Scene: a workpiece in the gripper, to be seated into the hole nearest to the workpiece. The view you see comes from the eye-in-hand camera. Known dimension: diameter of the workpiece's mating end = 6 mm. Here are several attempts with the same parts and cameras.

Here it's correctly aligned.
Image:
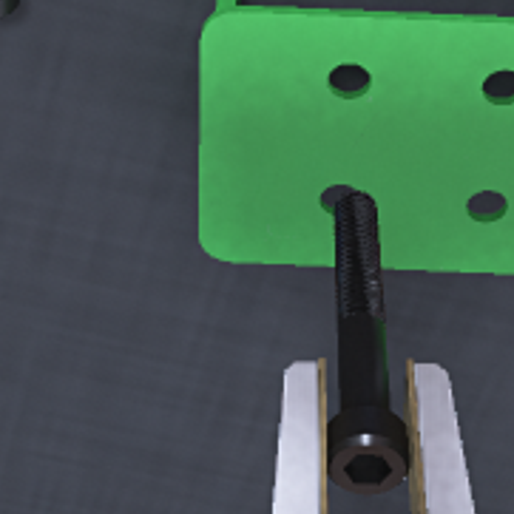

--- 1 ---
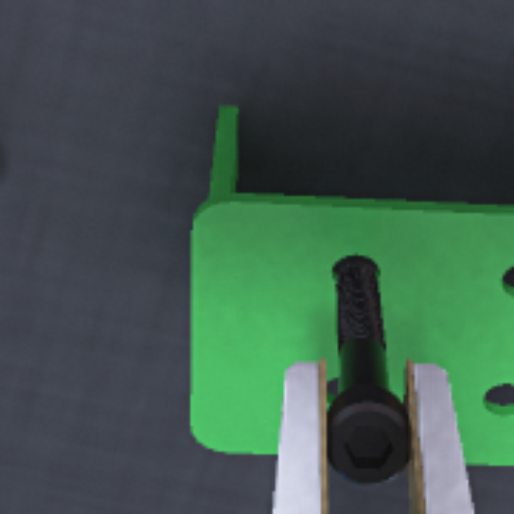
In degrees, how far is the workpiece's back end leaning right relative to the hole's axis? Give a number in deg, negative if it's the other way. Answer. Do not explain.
0.8
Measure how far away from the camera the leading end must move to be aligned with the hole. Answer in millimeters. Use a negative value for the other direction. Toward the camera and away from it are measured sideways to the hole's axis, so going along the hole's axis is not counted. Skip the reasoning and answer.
2.7

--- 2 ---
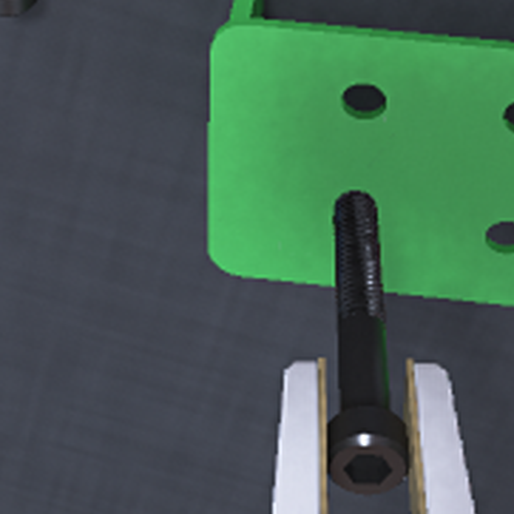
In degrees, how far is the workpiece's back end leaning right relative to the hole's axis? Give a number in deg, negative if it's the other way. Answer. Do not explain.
4.9
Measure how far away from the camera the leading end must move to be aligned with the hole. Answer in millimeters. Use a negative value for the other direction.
-1.7

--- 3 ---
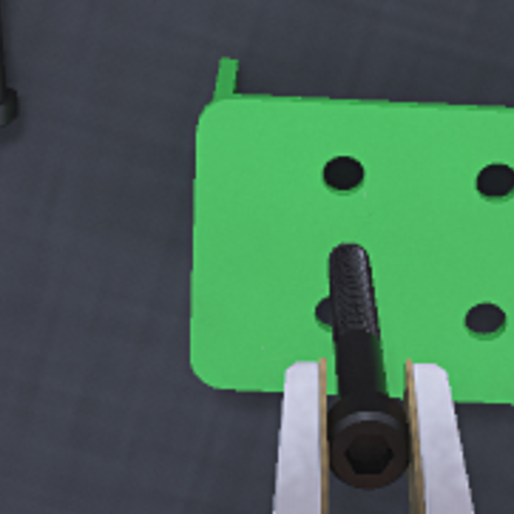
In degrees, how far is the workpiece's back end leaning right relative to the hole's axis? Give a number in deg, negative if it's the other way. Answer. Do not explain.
1.3
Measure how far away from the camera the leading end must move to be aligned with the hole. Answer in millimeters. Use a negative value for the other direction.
-0.3

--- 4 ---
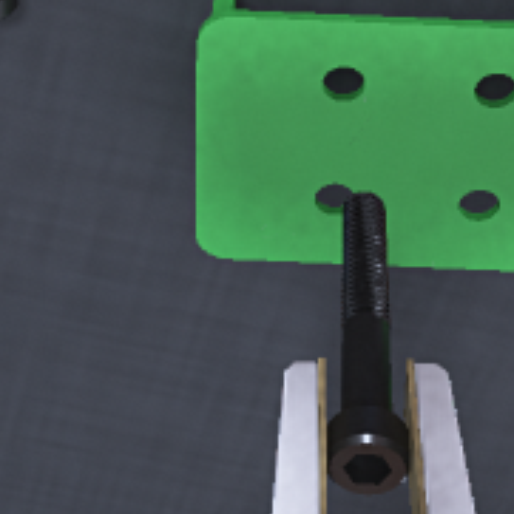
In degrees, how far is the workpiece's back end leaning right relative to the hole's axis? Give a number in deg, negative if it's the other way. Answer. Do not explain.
-1.7
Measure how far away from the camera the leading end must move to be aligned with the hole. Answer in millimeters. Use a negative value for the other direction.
2.4

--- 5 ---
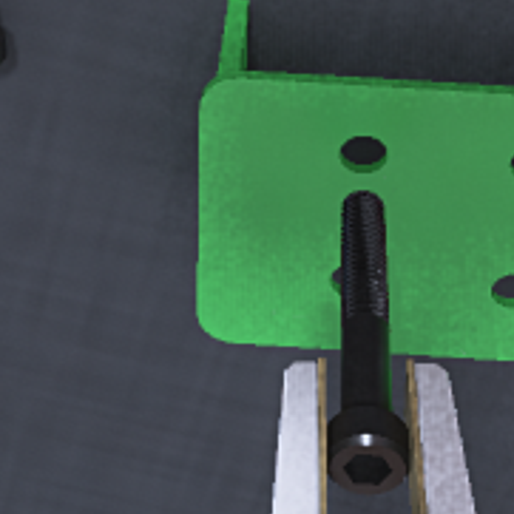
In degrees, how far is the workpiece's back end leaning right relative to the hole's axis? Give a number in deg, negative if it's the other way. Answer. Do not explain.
0.0
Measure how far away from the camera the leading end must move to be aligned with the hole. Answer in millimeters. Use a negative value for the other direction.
-1.7
